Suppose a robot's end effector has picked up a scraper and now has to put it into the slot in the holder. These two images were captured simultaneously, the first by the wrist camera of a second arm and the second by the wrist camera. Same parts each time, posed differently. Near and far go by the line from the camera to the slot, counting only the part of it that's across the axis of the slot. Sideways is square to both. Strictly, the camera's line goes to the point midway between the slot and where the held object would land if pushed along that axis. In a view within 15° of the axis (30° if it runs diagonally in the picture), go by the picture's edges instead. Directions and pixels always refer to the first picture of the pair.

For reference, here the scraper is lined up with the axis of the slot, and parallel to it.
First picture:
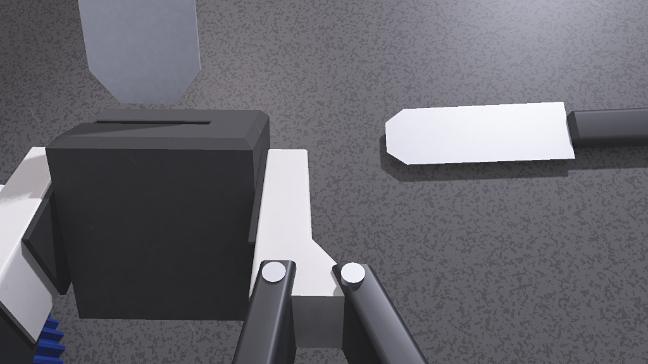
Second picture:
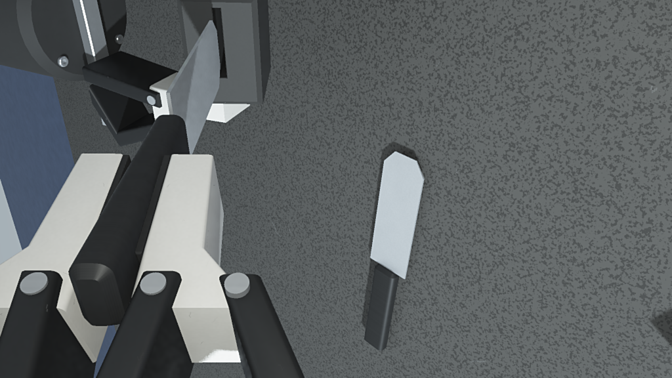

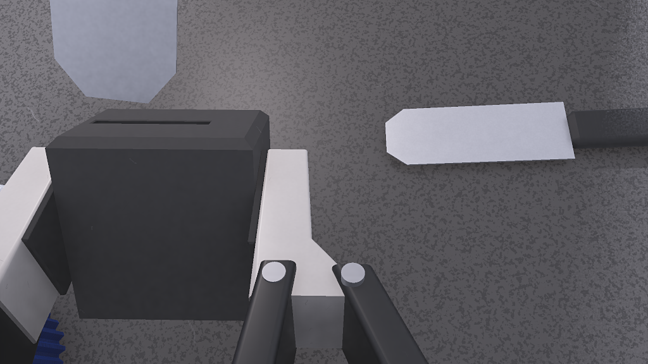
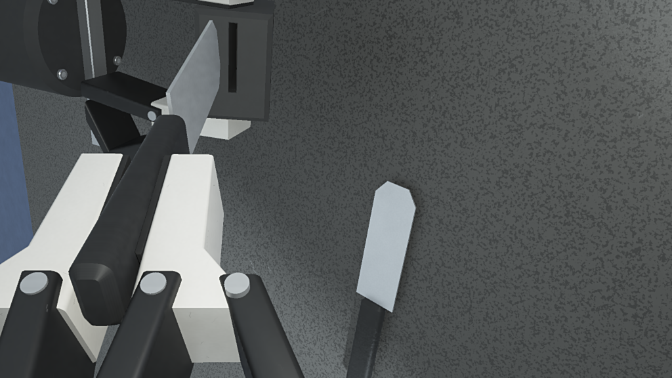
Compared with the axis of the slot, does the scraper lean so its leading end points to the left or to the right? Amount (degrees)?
Left, 6.0°
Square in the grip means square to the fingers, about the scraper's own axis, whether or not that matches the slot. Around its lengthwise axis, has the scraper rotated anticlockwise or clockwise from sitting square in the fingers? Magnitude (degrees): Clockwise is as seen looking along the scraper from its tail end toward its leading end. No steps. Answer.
0.0°
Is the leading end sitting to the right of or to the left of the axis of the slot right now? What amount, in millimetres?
Left, 6.9 mm
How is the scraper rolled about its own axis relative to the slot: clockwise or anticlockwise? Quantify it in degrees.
Anticlockwise, 4.5°
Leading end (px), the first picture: [117, 99]
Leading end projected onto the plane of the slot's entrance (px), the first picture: [121, 127]
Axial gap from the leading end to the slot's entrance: 6.6 mm
